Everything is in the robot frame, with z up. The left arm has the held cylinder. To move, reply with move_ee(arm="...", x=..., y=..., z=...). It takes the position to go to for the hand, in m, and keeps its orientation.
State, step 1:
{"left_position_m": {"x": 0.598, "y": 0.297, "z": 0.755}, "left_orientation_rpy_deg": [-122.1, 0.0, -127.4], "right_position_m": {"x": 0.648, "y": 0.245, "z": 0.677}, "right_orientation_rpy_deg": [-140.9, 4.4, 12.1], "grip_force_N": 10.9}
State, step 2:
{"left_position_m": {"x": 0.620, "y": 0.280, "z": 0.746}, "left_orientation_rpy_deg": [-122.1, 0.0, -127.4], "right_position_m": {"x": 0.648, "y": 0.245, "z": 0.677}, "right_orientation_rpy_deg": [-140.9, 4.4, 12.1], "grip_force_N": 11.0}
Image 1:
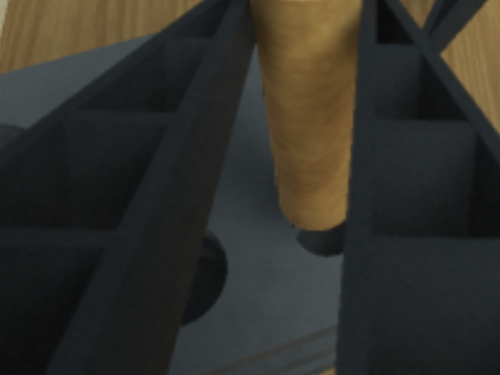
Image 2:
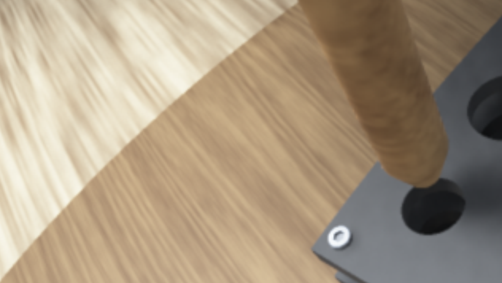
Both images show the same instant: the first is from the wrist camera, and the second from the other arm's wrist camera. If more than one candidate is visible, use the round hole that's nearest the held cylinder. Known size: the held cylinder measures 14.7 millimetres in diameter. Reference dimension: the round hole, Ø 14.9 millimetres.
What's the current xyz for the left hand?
{"x": 0.620, "y": 0.280, "z": 0.746}

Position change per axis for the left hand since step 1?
{"x": 0.022, "y": -0.017, "z": -0.009}
